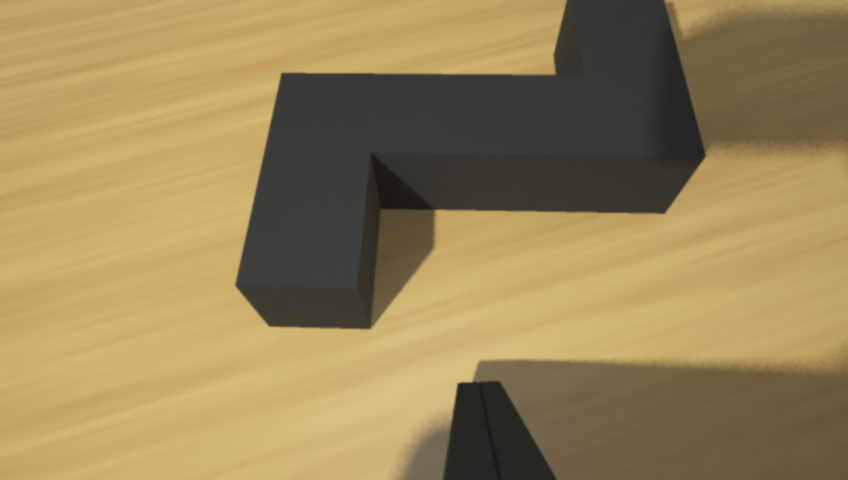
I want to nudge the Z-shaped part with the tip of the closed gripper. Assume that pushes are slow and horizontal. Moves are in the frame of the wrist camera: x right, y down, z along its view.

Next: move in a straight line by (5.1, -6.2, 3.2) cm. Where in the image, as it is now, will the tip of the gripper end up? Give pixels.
(646, 144)

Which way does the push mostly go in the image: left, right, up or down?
up

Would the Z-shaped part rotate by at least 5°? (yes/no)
yes

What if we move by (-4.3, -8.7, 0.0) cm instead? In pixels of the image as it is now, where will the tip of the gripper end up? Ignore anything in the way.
(285, 6)

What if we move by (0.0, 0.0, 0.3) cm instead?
(476, 391)

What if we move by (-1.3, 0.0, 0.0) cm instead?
(419, 395)

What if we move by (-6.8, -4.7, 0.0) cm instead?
(173, 185)
